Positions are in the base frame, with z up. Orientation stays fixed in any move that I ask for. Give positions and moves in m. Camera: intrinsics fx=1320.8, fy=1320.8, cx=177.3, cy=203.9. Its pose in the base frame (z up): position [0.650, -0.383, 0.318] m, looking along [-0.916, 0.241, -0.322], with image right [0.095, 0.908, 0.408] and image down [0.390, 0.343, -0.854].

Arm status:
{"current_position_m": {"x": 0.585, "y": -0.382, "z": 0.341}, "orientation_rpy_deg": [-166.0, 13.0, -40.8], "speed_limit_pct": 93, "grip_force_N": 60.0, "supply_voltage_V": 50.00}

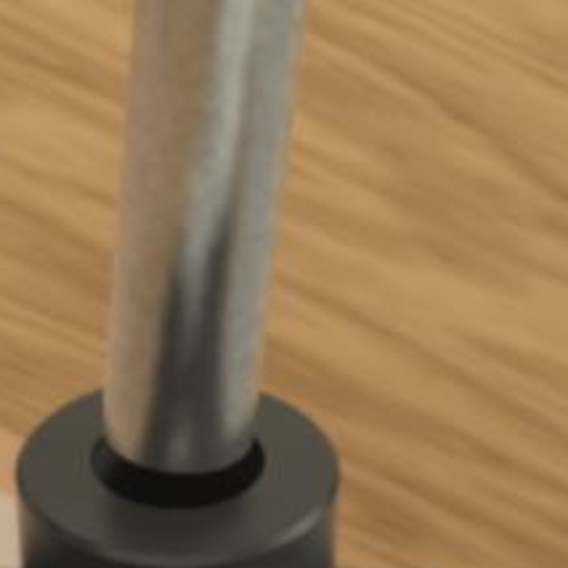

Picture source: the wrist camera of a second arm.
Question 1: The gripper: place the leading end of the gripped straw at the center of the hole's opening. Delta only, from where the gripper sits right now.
{"x": -0.001, "y": 0.001, "z": -0.002}
